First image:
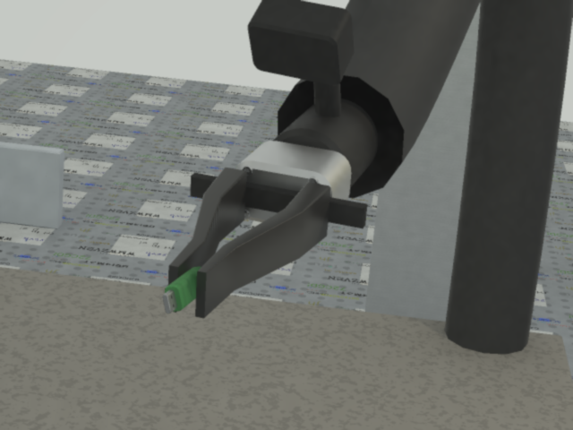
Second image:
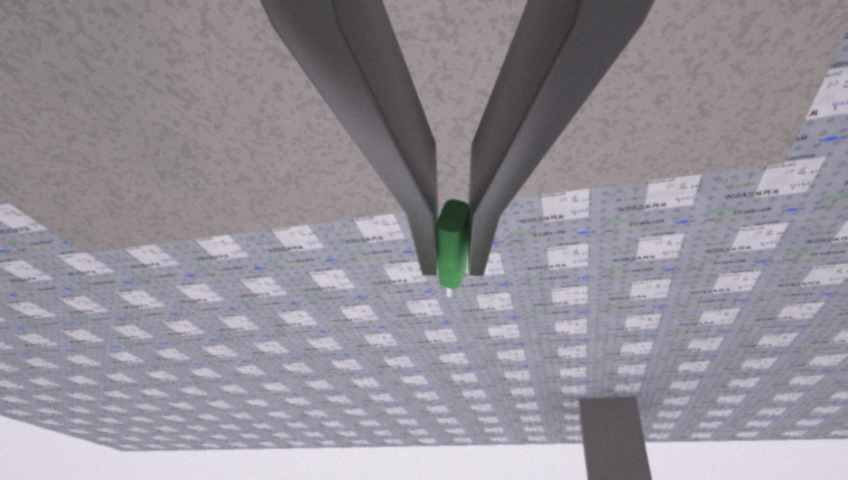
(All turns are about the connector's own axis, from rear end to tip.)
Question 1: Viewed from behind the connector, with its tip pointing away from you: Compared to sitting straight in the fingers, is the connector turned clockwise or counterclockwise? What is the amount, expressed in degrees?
17° clockwise
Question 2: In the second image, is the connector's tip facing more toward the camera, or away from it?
away
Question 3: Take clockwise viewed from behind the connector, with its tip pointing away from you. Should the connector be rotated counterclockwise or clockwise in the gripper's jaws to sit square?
counterclockwise
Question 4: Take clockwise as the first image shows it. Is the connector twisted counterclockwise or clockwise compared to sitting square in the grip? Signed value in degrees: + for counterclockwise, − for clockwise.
17
